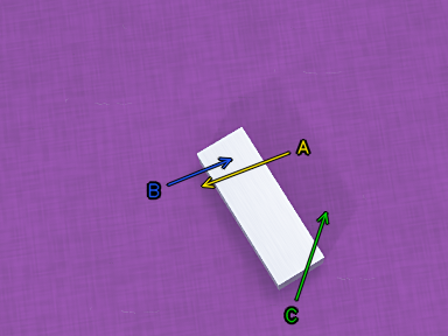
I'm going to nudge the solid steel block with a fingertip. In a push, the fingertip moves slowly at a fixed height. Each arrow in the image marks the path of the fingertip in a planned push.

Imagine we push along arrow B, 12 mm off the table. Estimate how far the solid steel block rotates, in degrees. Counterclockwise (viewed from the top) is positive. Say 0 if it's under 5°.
-20
